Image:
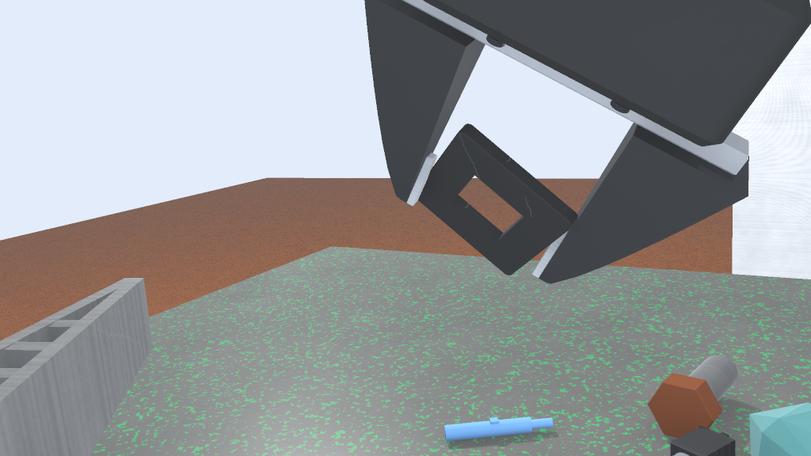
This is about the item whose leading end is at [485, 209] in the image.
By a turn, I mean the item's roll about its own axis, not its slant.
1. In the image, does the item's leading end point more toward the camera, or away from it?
Toward
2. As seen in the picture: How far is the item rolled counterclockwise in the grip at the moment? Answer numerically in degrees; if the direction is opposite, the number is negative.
-11
